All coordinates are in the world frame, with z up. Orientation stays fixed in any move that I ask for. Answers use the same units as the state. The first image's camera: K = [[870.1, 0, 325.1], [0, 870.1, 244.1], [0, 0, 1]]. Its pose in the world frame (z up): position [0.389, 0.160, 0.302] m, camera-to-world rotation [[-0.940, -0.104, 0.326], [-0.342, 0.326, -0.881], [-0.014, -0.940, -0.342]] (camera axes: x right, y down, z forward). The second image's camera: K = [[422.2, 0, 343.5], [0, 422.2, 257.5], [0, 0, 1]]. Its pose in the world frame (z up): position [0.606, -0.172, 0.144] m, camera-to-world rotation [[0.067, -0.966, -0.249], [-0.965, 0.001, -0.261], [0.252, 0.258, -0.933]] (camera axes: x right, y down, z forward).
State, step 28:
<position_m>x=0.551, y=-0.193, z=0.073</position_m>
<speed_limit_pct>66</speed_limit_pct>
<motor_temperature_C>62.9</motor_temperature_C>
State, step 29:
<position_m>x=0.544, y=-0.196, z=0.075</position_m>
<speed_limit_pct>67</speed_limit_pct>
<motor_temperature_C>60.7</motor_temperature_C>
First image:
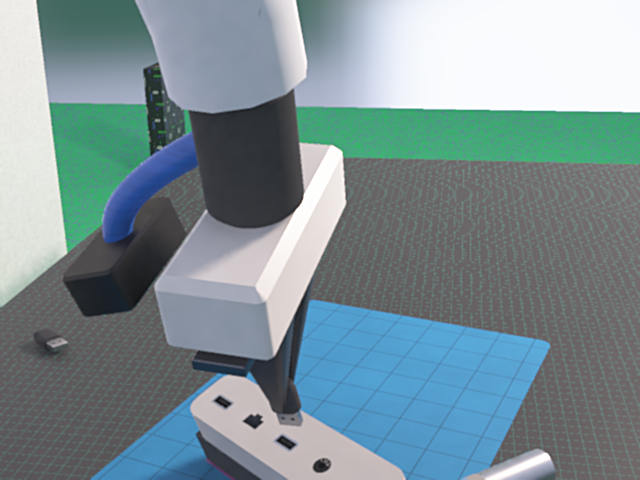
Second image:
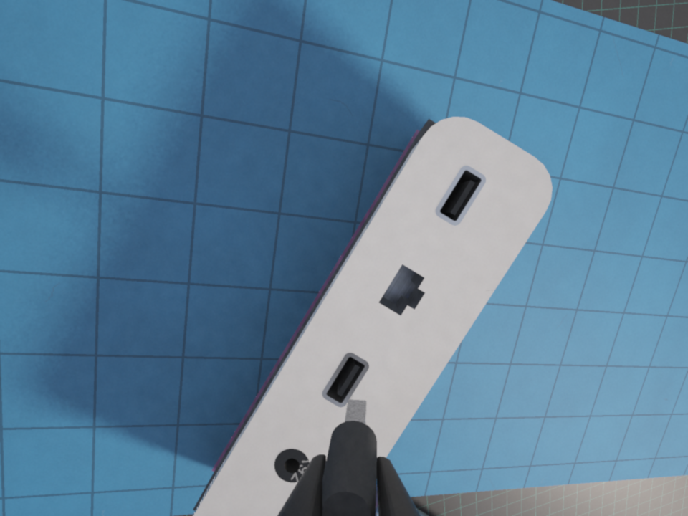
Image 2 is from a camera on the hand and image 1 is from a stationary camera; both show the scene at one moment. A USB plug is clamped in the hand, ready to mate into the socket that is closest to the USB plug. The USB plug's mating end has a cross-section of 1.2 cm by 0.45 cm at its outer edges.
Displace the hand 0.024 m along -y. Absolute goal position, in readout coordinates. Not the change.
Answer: x=0.544, y=-0.220, z=0.075
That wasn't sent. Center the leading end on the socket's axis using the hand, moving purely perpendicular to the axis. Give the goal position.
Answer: x=0.550, y=-0.193, z=0.073
